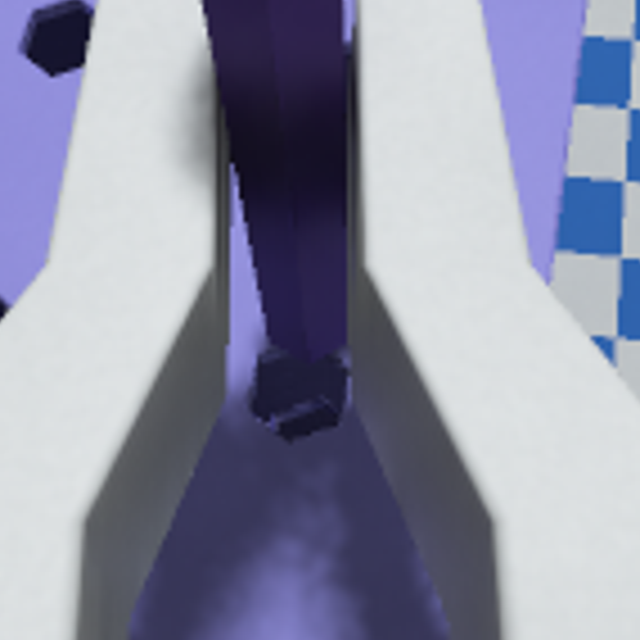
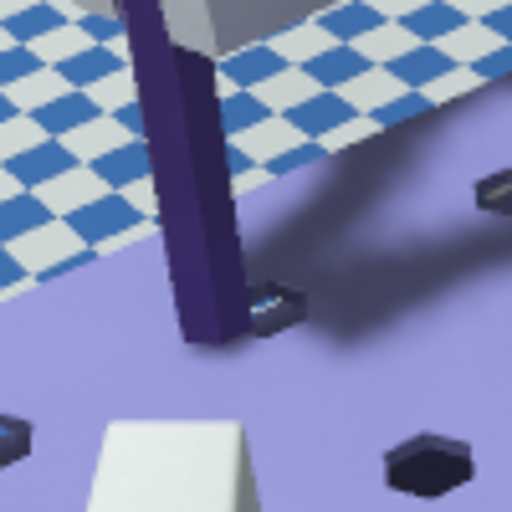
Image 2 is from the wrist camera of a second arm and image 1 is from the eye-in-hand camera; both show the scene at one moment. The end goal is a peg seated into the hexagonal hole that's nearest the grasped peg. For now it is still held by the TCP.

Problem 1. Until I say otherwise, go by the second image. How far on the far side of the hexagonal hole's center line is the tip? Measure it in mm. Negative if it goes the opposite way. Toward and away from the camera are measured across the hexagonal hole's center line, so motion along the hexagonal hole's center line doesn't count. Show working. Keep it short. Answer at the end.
The second image: tip at [215, 324], hexagonal hole at [266, 308]
The first image: tip at [309, 318], hexagonal hole at [298, 388]
Let g be the gap along the axis, d the offset away from the second image's camera, and s the offset to the right in the second image
s ≈ -5.6 mm
In the second image it looks -0.6 mm out along the axis: 0.79 g + 0.61 d + 0.01 s = -0.6
In the first image it looks 5.6 mm out along the axis: 0.34 g - 0.69 d - 0.64 s = 5.6
Solving: g = 1.1 mm, d = -2.4 mm
=> -2.4
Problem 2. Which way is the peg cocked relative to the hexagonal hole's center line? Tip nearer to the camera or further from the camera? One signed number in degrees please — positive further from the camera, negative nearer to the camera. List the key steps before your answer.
If it were straight, the peg would be seen about 52° from end-on
It's seen about 58° from end-on
Its back end leans 58 - 52 = 6° further from the camera, so its tip points nearer to the camera
=> -6
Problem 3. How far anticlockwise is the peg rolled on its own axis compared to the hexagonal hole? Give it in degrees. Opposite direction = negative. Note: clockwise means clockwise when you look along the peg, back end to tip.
11
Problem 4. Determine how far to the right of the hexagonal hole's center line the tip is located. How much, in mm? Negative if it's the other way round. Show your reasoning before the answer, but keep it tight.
Tip at [215, 324], hexagonal hole at [266, 308]
Gap along the axis ≈ 1.2 mm
Pushed straight in, it lands at [217, 333]
Its miss has a component of 53.3 px to the left
Scale that way ≈ 9.58 px/mm
Offset = 53.3 / 9.58 = 5.6 mm
=> -5.6
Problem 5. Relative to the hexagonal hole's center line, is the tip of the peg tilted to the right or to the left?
left
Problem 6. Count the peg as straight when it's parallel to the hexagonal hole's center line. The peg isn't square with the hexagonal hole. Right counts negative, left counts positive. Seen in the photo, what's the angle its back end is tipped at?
-3°
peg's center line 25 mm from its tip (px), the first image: [299, 224]
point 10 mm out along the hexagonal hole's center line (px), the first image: [287, 346]
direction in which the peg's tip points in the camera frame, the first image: [0.04, 0.41, 0.91]
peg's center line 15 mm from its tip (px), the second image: [193, 195]
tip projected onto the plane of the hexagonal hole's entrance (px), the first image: [310, 323]
